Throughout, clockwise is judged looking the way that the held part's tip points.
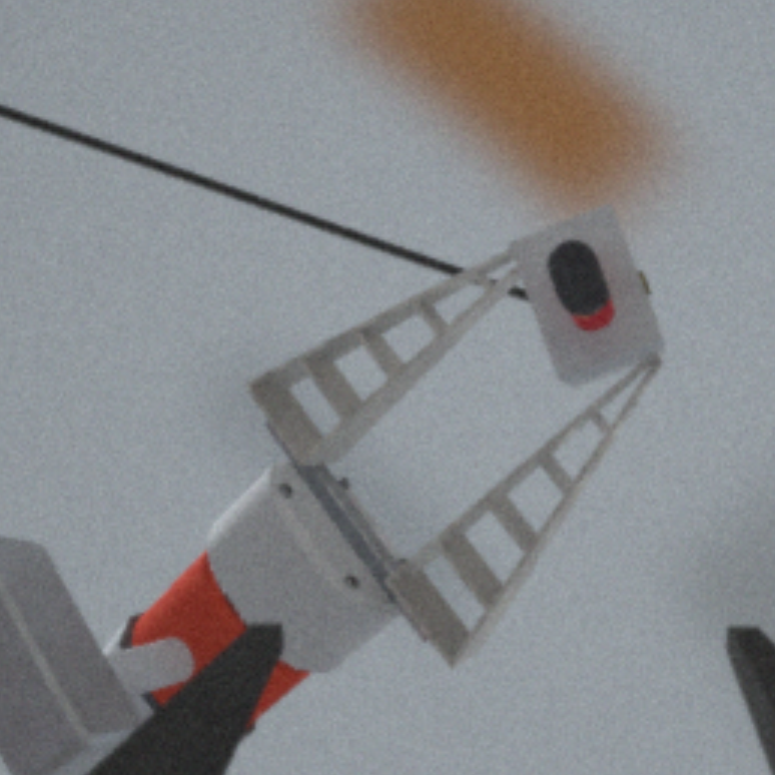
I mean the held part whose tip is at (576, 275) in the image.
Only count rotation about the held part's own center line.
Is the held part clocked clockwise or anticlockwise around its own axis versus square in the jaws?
anticlockwise
